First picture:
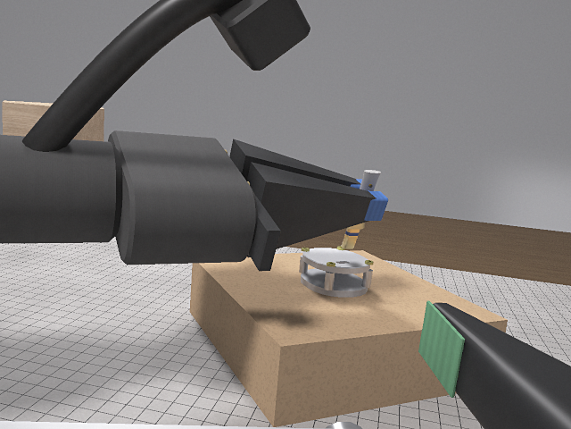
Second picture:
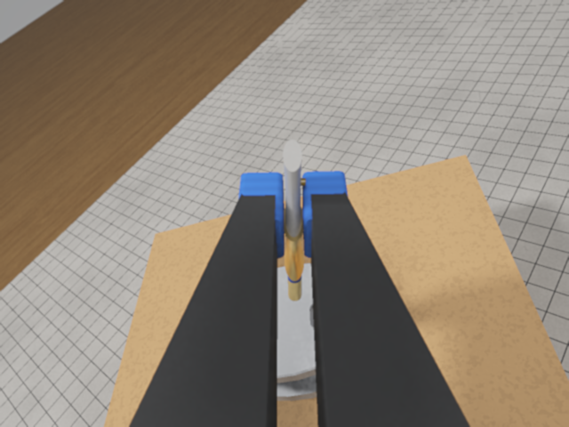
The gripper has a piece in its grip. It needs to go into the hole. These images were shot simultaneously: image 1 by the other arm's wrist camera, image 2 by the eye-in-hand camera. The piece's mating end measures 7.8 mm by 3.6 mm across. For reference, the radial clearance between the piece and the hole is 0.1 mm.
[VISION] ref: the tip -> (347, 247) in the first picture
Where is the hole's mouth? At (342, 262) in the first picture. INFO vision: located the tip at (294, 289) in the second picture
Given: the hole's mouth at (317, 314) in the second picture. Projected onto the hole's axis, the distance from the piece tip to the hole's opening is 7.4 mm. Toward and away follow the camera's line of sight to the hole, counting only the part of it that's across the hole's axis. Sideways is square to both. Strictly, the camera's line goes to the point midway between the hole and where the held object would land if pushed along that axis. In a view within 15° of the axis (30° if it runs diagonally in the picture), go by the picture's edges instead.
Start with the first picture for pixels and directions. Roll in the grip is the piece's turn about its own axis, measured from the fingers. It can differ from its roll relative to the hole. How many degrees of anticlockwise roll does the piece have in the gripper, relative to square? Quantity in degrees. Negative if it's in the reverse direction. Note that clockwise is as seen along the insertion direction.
0
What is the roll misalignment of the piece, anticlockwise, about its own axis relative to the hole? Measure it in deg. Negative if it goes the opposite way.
0
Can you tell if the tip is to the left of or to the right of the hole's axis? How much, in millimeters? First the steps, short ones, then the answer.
Tip at (347, 247), hole at (342, 262)
Gap along the axis ≈ 7.4 mm
Pushed straight in, it lands at (346, 259)
Its miss has a component of 2.9 px to the right
Scale that way ≈ 1.82 px/mm
Offset = 2.9 / 1.82 = 1.6 mm
So: Right, 1.6 mm
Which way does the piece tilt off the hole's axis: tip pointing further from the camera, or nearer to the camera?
Further
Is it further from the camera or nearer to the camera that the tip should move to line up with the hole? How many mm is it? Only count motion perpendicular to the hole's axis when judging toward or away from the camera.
Nearer, 5.8 mm
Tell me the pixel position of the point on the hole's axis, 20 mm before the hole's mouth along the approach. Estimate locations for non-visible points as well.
(346, 226)
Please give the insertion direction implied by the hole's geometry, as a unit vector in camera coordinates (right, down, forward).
[-0.08, 0.98, 0.19]
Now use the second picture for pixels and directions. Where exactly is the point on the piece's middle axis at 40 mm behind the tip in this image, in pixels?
(292, 179)
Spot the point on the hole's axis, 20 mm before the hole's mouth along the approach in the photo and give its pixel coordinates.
(294, 274)
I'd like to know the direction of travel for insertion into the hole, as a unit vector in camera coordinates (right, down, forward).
[0.34, 0.65, 0.68]
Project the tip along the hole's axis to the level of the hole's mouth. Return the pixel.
(303, 303)
